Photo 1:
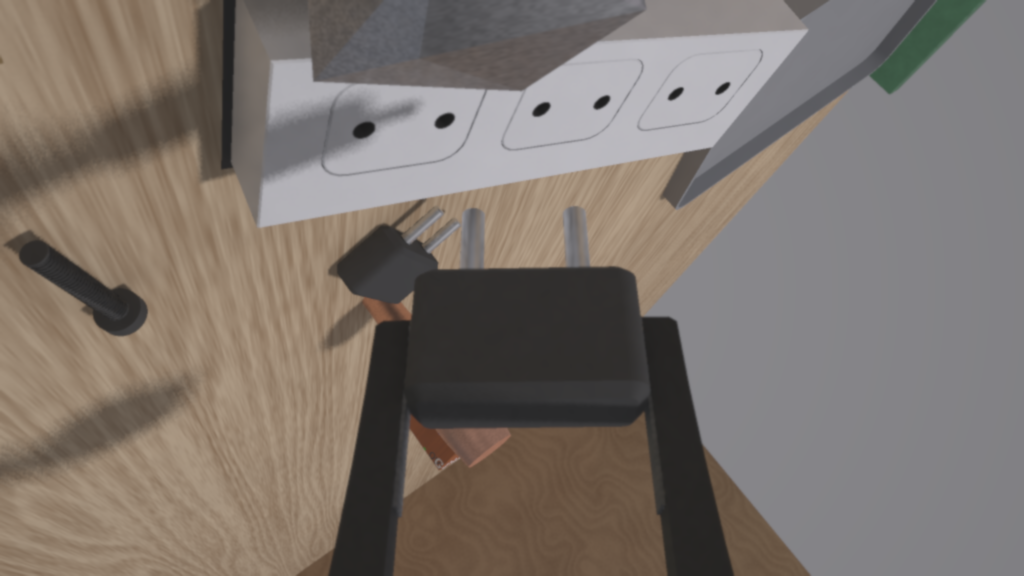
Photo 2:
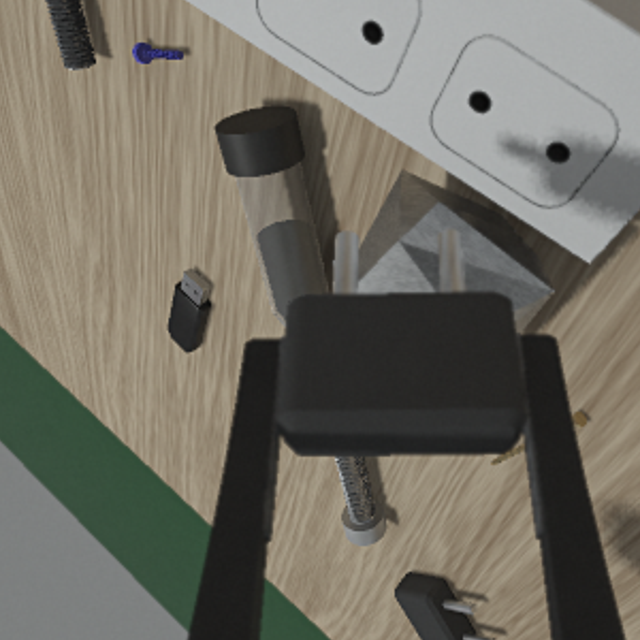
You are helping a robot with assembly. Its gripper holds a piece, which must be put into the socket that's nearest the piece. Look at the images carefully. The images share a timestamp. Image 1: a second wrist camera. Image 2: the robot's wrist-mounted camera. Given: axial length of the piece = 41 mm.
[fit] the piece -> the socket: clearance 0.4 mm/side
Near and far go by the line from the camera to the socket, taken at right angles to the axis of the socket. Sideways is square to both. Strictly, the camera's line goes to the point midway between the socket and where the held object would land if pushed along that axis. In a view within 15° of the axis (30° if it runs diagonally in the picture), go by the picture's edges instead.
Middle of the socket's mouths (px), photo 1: (405, 125)
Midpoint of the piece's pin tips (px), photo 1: (523, 212)
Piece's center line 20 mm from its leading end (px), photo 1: (525, 300)
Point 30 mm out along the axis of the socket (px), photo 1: (464, 236)
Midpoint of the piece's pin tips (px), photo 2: (398, 235)
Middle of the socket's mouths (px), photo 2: (518, 127)
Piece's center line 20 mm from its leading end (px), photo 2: (399, 325)
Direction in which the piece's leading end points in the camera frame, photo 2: [0.00, -0.82, 0.57]
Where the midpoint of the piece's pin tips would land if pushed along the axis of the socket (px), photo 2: (465, 146)
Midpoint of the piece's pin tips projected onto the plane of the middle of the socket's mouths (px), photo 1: (449, 83)

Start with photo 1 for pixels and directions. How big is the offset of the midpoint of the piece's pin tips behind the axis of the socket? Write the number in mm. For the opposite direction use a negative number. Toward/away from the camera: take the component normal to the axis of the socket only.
-5.0

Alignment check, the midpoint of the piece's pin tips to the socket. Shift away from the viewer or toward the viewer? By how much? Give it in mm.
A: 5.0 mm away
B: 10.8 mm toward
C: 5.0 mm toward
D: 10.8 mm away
A

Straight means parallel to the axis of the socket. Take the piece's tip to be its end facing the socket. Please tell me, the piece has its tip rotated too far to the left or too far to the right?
Too far to the right.

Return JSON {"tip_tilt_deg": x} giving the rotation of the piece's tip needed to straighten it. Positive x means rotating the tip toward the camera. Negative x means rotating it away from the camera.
{"tip_tilt_deg": 18}

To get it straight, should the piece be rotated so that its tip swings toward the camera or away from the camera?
Toward the camera

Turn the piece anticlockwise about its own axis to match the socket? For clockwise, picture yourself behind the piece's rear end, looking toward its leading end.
No

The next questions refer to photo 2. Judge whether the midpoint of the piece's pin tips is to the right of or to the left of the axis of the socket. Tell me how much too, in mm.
6.6 mm left

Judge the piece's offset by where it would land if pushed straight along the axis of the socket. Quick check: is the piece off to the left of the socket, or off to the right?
It's off to the left.
